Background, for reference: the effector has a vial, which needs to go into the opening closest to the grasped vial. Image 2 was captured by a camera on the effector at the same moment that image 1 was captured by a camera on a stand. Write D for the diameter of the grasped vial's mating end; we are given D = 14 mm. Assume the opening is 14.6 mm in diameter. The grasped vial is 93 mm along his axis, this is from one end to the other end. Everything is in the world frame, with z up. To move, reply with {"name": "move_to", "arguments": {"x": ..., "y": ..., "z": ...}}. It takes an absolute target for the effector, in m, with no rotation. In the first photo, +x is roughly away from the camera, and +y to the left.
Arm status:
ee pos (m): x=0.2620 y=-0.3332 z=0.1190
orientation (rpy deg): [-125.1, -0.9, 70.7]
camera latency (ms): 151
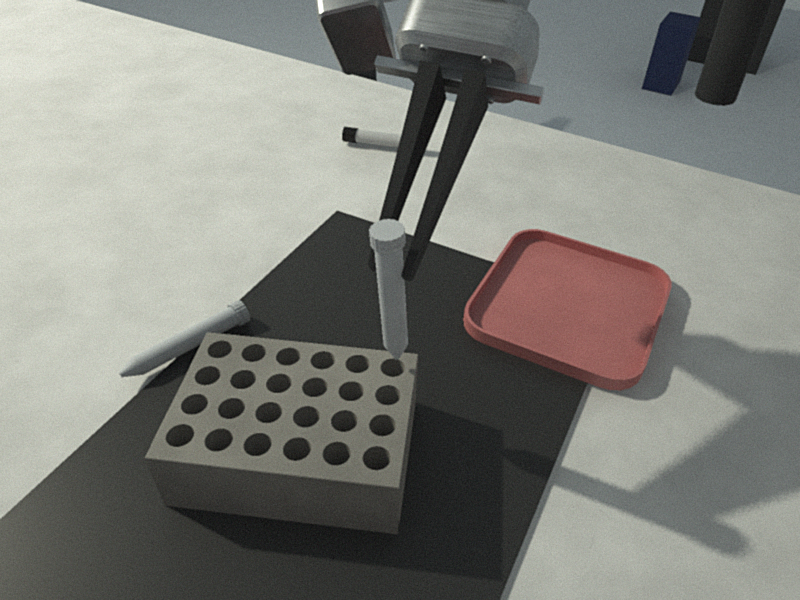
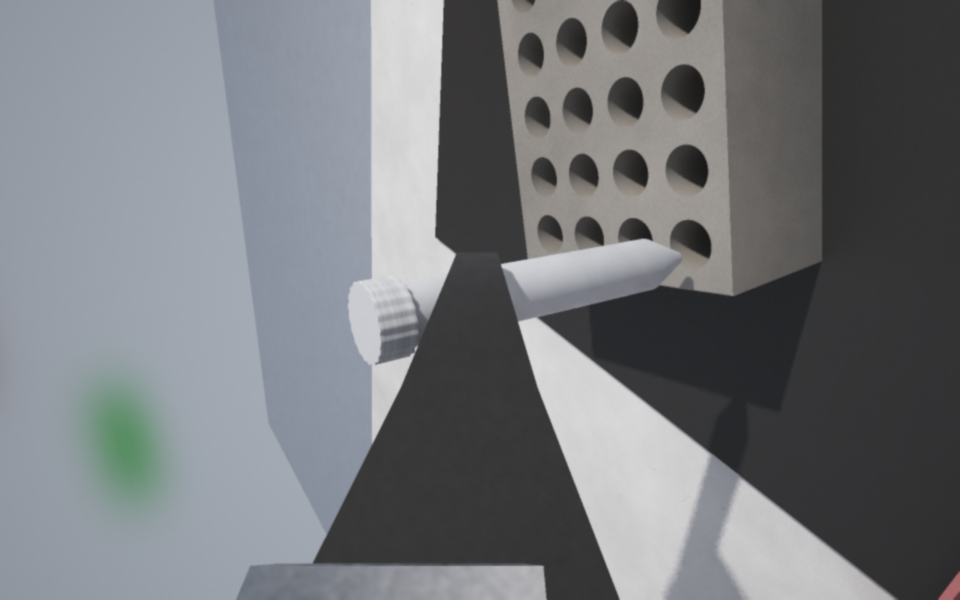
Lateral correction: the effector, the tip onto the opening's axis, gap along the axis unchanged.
{"name": "move_to", "arguments": {"x": 0.2607, "y": -0.3309, "z": 0.1190}}

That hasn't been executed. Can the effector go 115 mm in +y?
{"name": "move_to", "arguments": {"x": 0.2620, "y": -0.2182, "z": 0.1190}}
